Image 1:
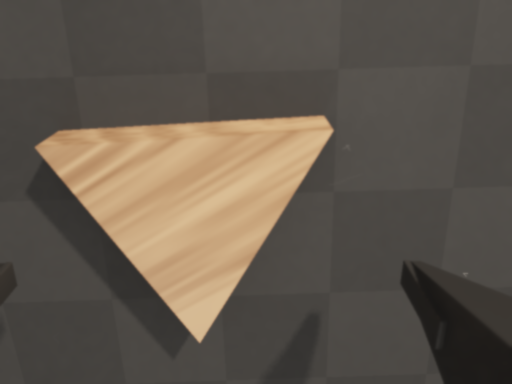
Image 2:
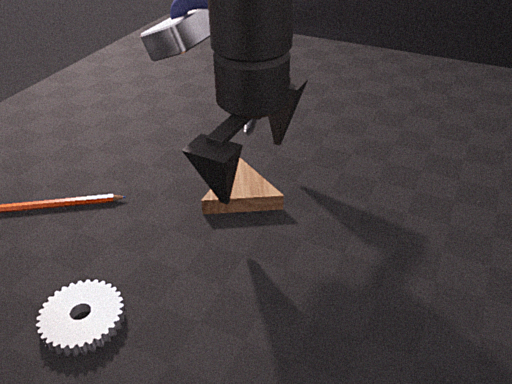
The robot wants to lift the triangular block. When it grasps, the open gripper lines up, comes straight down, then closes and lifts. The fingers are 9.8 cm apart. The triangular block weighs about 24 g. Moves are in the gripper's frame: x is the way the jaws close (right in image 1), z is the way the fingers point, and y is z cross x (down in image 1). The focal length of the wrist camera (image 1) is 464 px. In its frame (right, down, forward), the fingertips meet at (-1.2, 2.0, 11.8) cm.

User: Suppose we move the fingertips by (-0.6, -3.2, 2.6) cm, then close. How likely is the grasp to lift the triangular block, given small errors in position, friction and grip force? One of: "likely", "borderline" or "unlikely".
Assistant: likely

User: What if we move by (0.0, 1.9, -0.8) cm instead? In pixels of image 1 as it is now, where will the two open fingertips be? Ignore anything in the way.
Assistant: (14, 356) and (402, 353)
